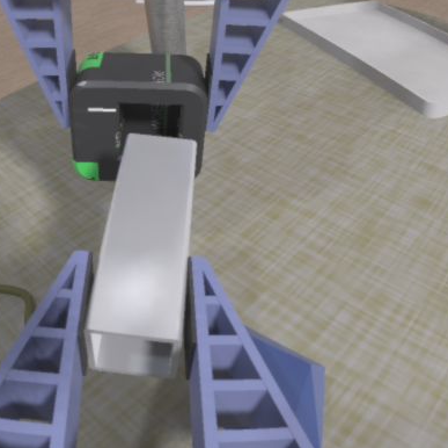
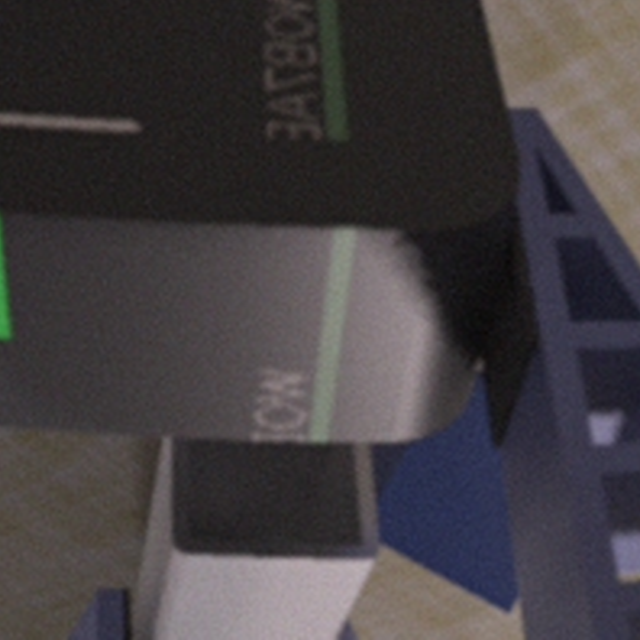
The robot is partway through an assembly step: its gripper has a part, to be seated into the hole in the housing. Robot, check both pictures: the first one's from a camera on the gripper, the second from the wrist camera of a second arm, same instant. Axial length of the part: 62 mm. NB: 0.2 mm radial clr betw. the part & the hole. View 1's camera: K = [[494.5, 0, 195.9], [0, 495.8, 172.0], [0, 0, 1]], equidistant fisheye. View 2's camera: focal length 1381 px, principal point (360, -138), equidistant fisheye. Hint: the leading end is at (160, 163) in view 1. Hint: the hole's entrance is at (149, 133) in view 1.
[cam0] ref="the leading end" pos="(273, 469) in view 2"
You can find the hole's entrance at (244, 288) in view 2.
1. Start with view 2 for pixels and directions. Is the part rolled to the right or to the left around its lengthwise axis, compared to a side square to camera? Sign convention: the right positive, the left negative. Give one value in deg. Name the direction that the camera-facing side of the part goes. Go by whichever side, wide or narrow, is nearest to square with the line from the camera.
17

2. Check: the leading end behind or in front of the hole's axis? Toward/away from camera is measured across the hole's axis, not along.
in front

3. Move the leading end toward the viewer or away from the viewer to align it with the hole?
away

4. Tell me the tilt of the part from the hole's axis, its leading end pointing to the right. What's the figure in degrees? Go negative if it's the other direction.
6

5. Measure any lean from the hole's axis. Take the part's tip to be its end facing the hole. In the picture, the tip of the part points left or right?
right

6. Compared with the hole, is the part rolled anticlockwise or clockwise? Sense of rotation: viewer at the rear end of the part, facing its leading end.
clockwise

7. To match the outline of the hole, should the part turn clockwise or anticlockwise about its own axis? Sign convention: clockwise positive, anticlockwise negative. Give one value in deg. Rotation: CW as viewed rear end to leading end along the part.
-2

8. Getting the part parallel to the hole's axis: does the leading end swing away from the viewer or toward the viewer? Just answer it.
away

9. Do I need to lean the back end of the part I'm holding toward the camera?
Yes.
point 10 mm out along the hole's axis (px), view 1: (148, 149)
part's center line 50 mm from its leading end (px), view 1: (138, 309)
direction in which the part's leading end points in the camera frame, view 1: [0.05, -0.68, 0.74]
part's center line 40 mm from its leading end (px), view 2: (225, 619)
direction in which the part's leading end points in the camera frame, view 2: [0.19, -0.80, -0.57]
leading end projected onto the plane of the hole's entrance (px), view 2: (286, 319)
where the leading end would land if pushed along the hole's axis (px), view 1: (160, 124)

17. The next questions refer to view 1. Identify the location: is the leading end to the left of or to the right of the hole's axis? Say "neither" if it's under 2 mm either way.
right
